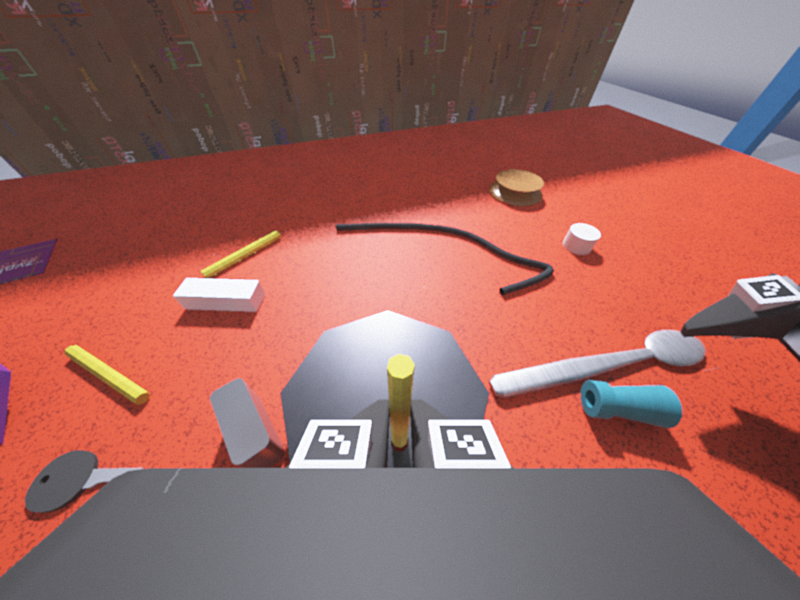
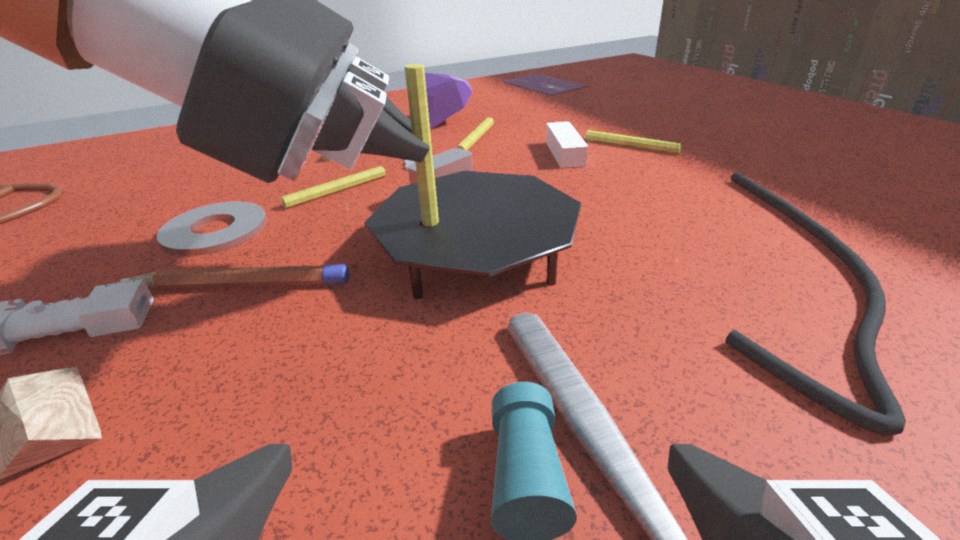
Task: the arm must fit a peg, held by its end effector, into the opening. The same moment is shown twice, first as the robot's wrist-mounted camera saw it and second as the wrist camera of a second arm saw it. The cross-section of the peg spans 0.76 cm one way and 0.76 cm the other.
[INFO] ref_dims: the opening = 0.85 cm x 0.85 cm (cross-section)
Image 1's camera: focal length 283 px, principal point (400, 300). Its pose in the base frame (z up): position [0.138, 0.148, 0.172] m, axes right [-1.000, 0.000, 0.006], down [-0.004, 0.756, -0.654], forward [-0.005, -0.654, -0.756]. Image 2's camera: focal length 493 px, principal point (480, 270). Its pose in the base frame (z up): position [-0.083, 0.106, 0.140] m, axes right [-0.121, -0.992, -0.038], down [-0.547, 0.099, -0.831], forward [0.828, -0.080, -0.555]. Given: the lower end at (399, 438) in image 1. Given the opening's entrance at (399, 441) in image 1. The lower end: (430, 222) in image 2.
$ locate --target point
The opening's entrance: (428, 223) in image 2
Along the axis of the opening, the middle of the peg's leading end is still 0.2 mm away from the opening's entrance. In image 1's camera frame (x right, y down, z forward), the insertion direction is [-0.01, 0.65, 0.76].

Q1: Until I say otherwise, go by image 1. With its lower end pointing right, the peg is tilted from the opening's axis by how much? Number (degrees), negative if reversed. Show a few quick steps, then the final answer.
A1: Lower end at (399, 438)
50 mm back along its center line: (400, 398)
If it were straight, that would be at (400, 398)
The difference has a component of 0.0 px left
At about 2.83 px/mm, that's 0.0 / 2.83 = 0.0 mm
Its top leans asin(0.0 / 50) = 0° that way
=> 0
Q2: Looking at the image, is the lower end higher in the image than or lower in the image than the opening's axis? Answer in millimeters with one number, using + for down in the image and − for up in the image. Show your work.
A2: Lower end at (399, 438), opening at (399, 441)
Gap along the axis ≈ 0.2 mm
Pushed straight in, it lands at (399, 438)
Its miss has a component of 2.9 px up in the image
Scale that way ≈ 2.23 px/mm
Offset = 2.9 / 2.23 = 1.3 mm
=> -1.3
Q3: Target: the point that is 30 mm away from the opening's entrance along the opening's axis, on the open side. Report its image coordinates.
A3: (400, 421)
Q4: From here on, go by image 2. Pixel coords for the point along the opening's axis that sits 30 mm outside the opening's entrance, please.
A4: (421, 166)
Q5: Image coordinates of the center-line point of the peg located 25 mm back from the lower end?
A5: (425, 175)
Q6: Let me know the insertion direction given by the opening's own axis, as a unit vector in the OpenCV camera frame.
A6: [0.04, 0.83, 0.55]
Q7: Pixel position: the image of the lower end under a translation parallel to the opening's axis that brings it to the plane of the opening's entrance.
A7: (430, 222)
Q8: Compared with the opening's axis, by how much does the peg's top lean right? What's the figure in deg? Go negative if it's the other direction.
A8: 0
